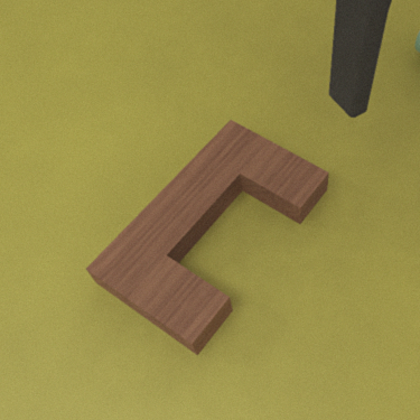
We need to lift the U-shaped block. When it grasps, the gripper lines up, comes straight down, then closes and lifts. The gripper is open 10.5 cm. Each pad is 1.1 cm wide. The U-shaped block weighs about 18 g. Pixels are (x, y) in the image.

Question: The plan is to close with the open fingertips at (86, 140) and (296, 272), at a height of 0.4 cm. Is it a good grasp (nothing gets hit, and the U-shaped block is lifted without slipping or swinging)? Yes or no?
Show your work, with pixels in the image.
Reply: Way in: clear.
The fingers overlap it by 0.8 cm from their tips.
Width at the pads: 1.9 cm
Once gripped, the pads press on it head-on.
Weight: about 18 g
Center of mass: (206, 220), 1.0 cm horizontally from the middle of where it's gripped
The pads can hold that.
Answer: Yes
